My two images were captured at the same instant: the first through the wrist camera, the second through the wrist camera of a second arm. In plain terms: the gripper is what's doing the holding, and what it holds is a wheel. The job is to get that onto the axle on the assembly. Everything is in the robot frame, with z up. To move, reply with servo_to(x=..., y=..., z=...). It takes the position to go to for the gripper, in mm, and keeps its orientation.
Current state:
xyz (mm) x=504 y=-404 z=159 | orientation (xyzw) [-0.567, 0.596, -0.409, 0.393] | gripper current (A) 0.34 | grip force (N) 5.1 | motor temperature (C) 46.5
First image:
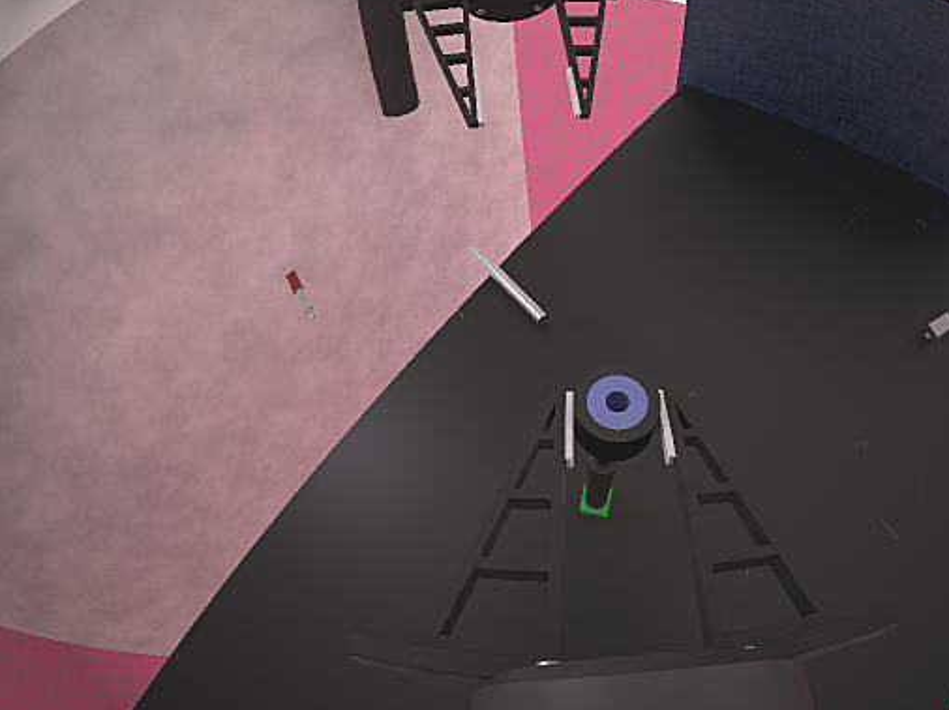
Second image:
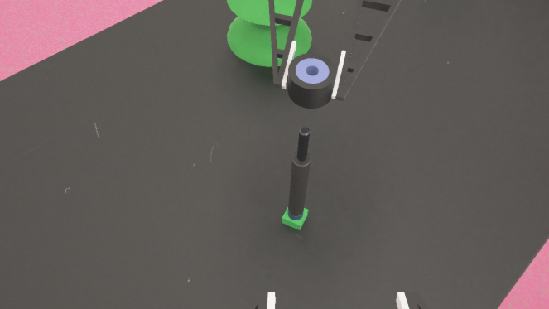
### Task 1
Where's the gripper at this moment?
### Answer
x=504 y=-404 z=159
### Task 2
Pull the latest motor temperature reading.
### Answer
46.5 C
